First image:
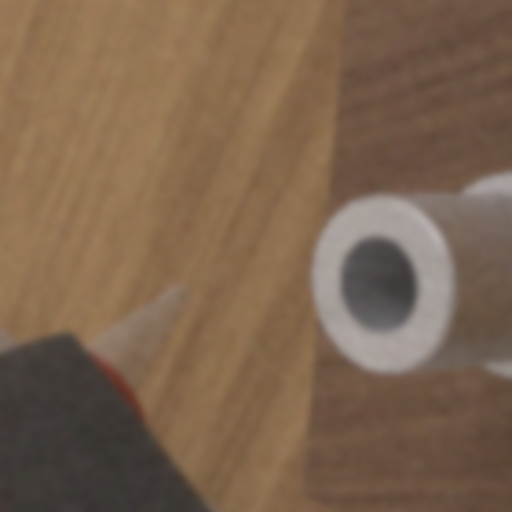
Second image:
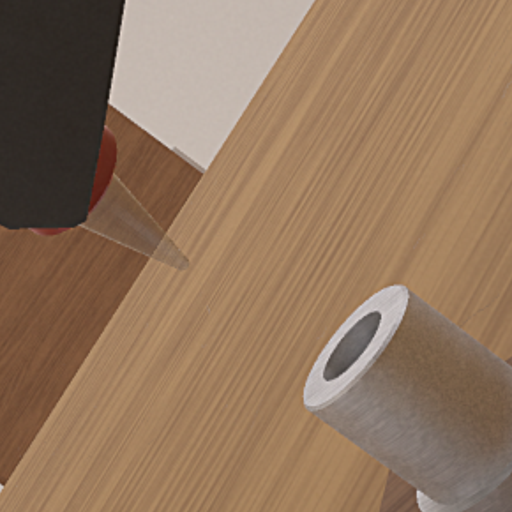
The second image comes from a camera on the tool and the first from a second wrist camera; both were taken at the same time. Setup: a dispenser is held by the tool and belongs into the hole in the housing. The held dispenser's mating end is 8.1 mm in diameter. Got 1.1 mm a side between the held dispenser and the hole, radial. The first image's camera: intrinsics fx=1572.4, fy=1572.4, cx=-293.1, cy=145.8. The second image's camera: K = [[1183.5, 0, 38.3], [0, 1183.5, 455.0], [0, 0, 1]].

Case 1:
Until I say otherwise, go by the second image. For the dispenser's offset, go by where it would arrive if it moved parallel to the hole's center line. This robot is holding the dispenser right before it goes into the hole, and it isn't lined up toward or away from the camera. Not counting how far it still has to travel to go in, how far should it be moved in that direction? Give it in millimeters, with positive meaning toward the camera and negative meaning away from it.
+2.4 mm

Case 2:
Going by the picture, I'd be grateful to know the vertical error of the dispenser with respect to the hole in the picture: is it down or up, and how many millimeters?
Down, 4.0 mm

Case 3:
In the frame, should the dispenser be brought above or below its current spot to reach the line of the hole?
Above

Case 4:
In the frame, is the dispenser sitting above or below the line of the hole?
Below

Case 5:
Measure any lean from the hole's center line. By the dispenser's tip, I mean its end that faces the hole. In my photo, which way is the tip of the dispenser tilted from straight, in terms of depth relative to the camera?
Away from the camera
